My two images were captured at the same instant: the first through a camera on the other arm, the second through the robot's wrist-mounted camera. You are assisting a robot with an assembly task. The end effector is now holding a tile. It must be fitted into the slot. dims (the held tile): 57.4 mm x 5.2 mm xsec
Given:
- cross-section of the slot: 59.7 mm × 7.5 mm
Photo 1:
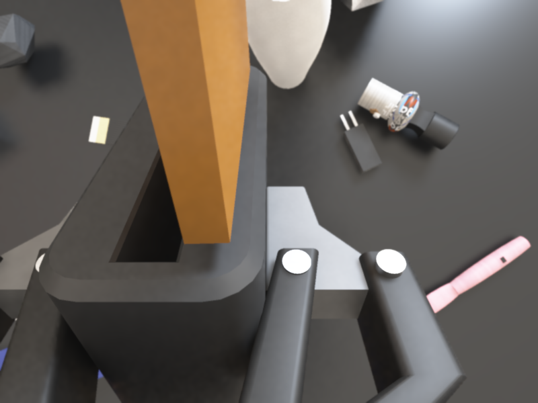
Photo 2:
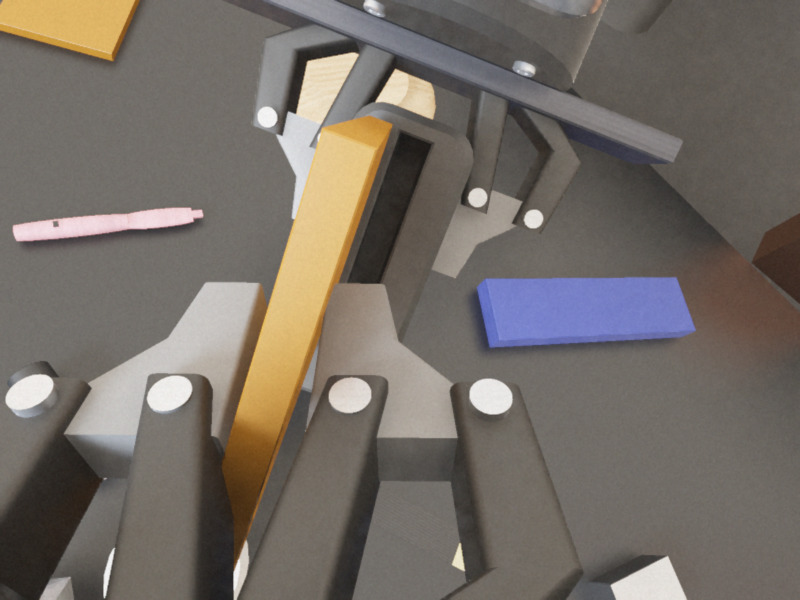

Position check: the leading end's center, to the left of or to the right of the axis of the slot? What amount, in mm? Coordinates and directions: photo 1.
right, 7.7 mm

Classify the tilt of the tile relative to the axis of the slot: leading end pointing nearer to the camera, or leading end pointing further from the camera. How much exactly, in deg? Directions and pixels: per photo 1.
nearer, 1°

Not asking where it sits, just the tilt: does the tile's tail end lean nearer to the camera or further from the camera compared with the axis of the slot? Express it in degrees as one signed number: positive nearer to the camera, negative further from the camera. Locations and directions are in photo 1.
-1

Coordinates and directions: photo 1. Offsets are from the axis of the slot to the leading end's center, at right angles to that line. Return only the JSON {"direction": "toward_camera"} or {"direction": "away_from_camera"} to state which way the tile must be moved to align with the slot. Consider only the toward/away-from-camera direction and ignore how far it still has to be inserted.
{"direction": "away_from_camera"}

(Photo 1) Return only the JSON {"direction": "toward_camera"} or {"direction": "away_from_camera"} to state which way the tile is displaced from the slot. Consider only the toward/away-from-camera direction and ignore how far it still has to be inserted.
{"direction": "toward_camera"}

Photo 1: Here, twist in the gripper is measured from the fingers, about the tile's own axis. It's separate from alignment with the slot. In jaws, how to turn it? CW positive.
-20°

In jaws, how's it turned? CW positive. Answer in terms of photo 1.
+20°

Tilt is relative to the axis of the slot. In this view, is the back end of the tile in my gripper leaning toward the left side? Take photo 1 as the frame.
Yes

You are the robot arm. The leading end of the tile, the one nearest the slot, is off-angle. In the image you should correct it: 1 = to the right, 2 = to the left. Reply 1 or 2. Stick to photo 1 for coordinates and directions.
2
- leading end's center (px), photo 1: (228, 126)
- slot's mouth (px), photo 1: (187, 136)
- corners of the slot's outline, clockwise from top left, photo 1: (192, 75), (222, 75), (175, 259), (114, 259)
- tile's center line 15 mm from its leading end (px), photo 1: (218, 36)
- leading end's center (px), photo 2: (339, 243)
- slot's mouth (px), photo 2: (371, 261)
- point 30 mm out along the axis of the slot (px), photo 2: (358, 301)
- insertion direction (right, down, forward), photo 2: [0.03, -0.31, 0.95]
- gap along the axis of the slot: 3.1 mm
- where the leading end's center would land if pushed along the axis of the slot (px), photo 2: (341, 240)
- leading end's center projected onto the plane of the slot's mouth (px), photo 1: (230, 142)
